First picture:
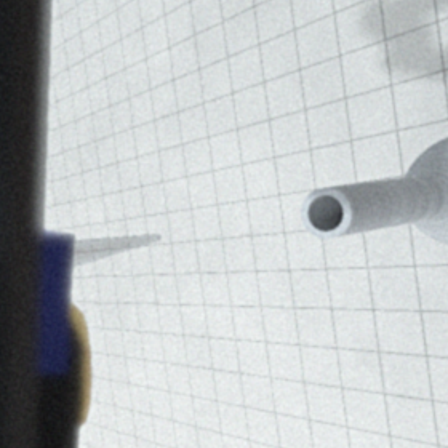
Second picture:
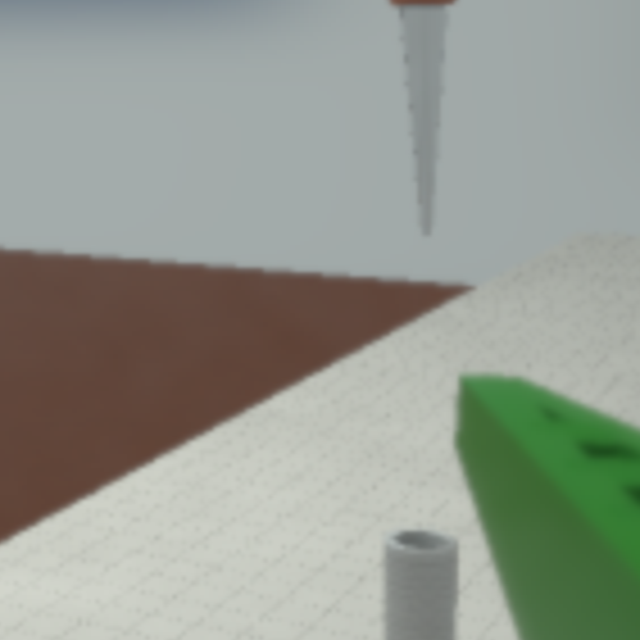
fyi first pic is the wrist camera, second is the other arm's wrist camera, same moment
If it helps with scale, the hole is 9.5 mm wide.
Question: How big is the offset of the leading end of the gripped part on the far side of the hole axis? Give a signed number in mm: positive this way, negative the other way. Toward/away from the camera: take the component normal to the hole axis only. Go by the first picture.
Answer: 2

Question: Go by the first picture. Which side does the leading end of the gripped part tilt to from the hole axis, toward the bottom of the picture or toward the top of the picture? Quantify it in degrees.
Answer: up, 2 degrees
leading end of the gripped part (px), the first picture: [158, 237]
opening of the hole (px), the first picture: [325, 213]
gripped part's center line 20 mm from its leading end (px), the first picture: [85, 251]
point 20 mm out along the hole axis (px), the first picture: [274, 221]
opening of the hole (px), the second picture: [420, 539]
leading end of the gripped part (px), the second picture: [426, 235]
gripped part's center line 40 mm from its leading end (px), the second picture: [423, 16]
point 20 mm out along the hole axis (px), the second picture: [420, 432]
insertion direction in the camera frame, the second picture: [0.01, 1.00, 0.07]
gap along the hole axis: 56 mm
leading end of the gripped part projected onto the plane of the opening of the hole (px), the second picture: [425, 536]
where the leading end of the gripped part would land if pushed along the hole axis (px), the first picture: [317, 212]
